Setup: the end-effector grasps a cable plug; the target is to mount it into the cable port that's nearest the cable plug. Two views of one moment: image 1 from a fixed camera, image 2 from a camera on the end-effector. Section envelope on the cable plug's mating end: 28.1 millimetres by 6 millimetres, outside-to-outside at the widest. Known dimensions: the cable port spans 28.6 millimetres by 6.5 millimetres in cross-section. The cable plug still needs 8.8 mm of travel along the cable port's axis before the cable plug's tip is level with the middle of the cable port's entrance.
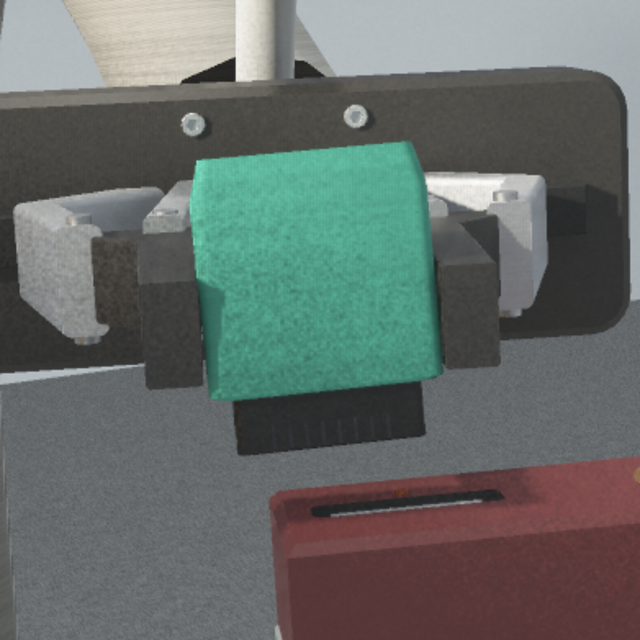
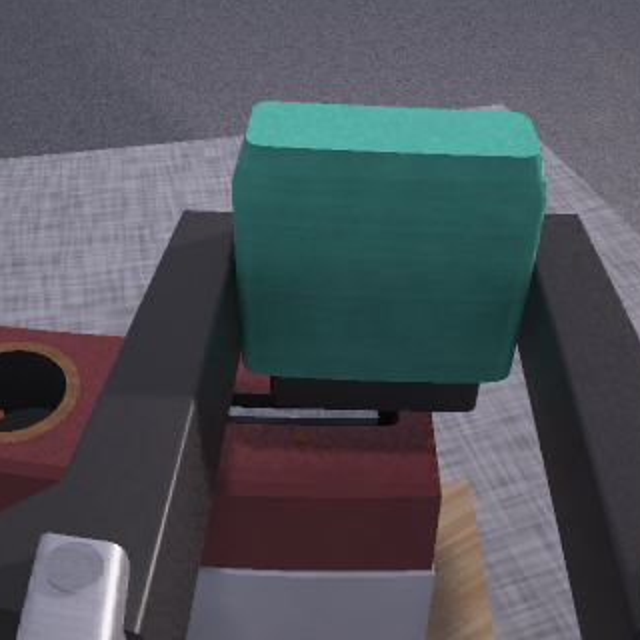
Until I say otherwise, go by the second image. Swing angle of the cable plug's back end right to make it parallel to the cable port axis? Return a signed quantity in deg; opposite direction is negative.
-1
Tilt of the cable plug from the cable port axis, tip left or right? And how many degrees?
1° left
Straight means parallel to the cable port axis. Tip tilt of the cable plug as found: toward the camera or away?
As found, the tip is tilted 4° away from the camera.
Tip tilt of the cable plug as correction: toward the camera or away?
As correction, the tip should be tilted 4° toward the camera.
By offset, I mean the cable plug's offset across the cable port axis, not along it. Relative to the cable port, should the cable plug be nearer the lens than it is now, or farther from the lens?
Farther
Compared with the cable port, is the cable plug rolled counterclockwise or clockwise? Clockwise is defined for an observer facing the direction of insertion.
clockwise
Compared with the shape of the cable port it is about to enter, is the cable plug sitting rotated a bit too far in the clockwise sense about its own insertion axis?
Yes
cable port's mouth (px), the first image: [407, 503]
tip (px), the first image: [331, 443]
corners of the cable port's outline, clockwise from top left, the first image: [309, 506], [497, 488], [506, 499], [313, 518]
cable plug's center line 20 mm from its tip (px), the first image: [318, 310]
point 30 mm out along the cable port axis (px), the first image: [395, 302]
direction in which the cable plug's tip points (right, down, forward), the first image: [0.09, 0.99, 0.09]
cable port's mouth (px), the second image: [303, 409]
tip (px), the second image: [373, 395]
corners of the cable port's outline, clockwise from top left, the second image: [211, 391], [397, 394], [400, 425], [206, 422]
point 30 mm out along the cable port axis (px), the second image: [297, 251]
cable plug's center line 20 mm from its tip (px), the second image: [381, 291]
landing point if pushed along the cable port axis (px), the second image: [372, 436]
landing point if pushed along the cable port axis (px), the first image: [335, 500]
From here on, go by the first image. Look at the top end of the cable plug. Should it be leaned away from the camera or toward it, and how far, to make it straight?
Toward the camera, 4 degrees
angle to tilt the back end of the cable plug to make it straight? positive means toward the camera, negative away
+4°
